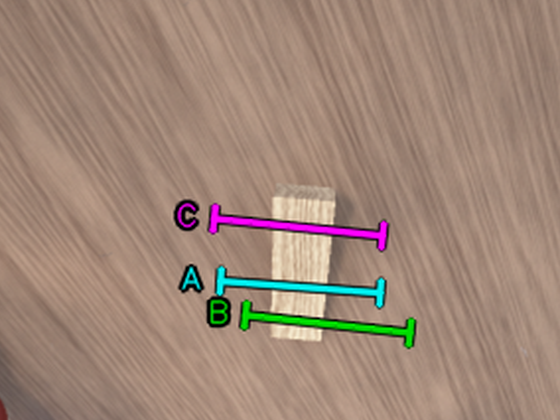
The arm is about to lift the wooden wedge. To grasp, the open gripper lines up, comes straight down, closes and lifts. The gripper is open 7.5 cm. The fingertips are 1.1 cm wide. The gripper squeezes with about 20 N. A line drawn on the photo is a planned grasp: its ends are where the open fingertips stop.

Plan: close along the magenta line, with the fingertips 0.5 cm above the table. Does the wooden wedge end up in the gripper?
Yes
